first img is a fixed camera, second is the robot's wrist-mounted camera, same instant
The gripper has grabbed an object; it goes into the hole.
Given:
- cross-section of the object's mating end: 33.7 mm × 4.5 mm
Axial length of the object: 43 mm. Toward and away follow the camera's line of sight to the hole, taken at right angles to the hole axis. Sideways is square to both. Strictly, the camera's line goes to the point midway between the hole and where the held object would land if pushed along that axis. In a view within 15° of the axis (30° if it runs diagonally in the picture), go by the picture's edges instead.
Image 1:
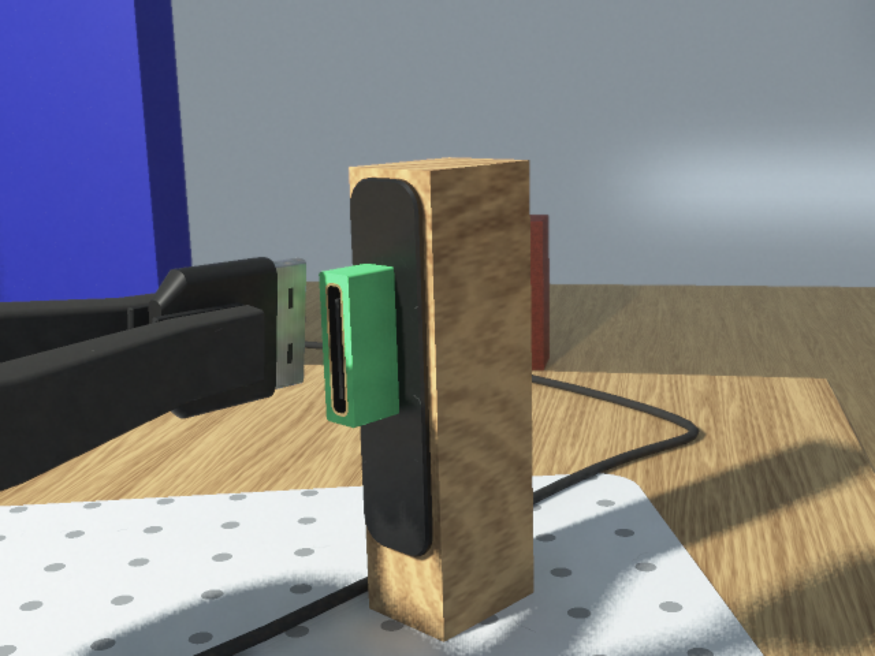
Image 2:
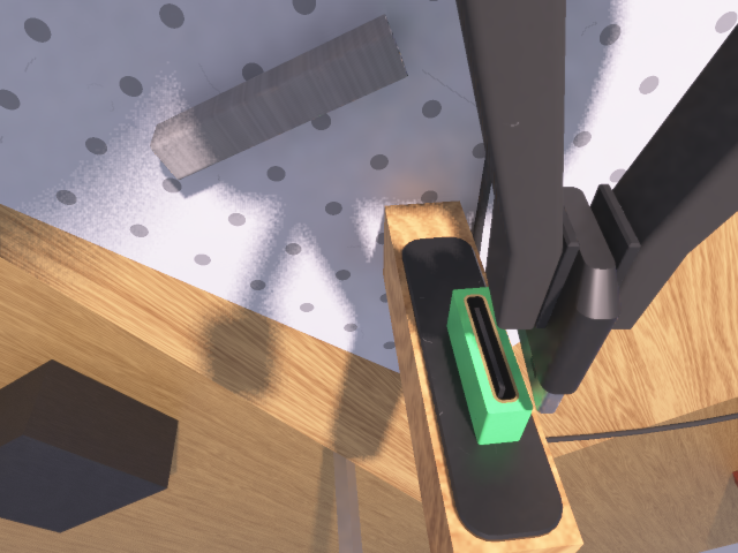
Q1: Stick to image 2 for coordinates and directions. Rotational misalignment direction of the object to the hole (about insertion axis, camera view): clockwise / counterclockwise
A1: clockwise
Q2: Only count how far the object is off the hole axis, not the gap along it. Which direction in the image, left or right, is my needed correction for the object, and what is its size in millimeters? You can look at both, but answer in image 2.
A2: Left, 10.6 mm
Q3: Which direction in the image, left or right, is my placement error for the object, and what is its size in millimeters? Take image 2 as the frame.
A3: Right, 10.6 mm
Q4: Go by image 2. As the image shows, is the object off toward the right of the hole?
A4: Yes
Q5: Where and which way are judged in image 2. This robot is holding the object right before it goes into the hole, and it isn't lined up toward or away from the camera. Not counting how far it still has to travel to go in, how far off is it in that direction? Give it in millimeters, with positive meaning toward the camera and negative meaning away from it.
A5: +2.9 mm
